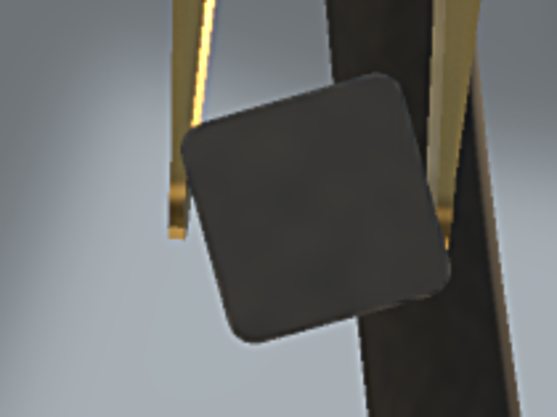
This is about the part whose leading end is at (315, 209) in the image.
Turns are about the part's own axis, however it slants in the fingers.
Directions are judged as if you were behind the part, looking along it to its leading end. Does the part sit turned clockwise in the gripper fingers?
Yes

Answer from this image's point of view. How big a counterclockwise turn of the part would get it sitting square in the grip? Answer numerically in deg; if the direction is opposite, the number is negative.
-20

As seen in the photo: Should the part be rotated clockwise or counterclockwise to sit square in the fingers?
Clockwise
